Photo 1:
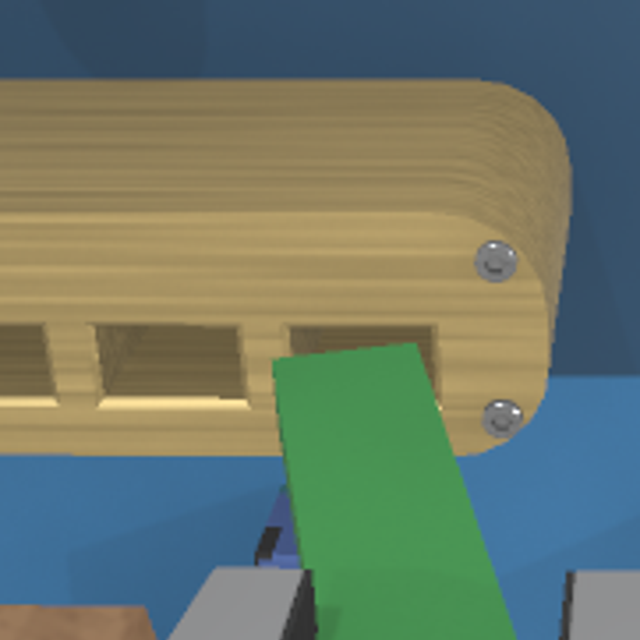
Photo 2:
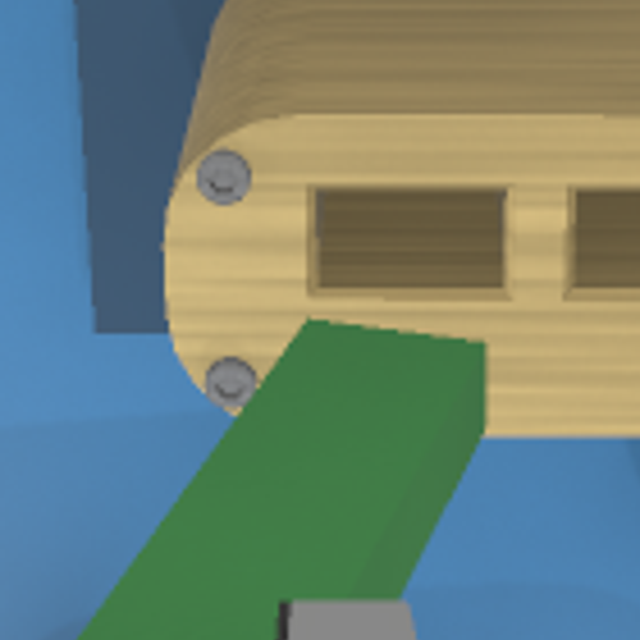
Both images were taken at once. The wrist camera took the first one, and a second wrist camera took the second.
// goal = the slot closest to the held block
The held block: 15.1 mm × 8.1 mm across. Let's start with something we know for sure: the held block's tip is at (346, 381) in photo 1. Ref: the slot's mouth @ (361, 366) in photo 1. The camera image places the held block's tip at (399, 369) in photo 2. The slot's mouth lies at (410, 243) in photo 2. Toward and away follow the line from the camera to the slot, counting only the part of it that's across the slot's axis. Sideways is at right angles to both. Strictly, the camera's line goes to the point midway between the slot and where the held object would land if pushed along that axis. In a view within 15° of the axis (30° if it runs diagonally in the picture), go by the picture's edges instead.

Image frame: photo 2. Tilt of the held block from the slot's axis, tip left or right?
Right

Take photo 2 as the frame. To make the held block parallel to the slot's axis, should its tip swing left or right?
Left

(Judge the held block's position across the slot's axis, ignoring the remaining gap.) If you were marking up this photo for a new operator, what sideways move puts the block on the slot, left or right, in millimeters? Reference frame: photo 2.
Right, 0.9 mm

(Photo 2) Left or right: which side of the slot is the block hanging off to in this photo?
left

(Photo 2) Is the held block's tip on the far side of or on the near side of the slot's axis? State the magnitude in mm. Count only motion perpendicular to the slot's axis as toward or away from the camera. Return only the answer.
Far side, 5.2 mm

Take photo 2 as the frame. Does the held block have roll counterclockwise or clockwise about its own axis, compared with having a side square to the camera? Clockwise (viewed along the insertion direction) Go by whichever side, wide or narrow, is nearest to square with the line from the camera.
Counterclockwise

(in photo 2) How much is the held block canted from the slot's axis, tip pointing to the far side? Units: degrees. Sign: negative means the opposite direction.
-1

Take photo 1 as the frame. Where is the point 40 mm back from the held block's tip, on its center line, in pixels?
(395, 584)

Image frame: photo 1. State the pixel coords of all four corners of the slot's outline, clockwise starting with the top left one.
(287, 329), (431, 330), (435, 403), (294, 402)

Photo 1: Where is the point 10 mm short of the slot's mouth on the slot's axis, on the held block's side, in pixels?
(347, 408)

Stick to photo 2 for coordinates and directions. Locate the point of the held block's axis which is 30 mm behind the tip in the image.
(281, 563)

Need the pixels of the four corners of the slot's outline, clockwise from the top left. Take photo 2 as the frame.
(315, 193), (506, 193), (504, 292), (316, 291)

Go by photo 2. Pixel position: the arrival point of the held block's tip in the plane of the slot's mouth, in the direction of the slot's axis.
(400, 297)

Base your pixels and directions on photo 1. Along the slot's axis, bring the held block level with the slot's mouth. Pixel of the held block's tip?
(366, 326)

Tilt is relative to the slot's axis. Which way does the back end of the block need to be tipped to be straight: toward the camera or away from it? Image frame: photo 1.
The back end needs to be tipped away from the camera.

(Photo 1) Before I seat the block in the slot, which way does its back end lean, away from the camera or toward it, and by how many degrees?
Toward the camera, by 7 degrees.
